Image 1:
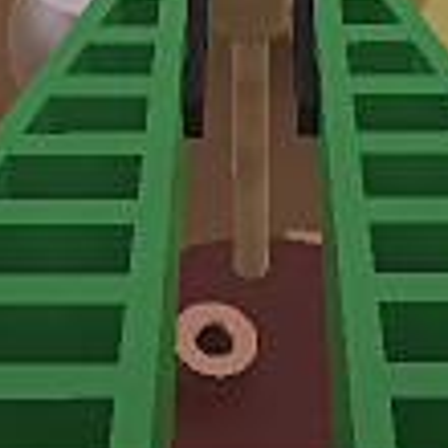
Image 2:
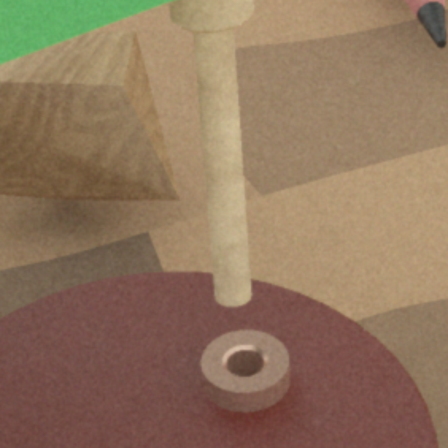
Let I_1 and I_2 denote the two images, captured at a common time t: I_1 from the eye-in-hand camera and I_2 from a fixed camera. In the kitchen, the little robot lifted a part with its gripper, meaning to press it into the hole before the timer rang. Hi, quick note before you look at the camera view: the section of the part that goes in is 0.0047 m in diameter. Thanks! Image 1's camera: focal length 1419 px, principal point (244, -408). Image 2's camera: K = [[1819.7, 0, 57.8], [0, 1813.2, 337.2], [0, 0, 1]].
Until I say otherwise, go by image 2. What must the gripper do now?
Tilt the part's tail end 9° to the near side, pivoting on its leading end. Move the part 1.0 mm right and 3.0 mm to the far side. Then guide it straight in.
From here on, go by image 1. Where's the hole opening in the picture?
(215, 338)
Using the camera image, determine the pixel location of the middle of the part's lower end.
(251, 265)
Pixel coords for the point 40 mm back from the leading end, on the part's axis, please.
(250, 21)
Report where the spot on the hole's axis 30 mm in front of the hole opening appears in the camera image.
(245, 171)
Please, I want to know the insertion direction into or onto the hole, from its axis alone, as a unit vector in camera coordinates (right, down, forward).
[-0.14, 0.92, 0.36]
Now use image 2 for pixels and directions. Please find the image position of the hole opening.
(244, 360)
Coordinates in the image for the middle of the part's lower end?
(233, 296)
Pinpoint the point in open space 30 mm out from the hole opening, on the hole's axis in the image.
(234, 193)
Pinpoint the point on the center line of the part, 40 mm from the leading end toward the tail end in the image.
(212, 17)
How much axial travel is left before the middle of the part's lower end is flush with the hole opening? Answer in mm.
15.2 mm
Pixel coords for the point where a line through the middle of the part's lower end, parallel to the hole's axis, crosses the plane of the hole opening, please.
(238, 377)
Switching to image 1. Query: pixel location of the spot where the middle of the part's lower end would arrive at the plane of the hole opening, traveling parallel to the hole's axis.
(235, 347)
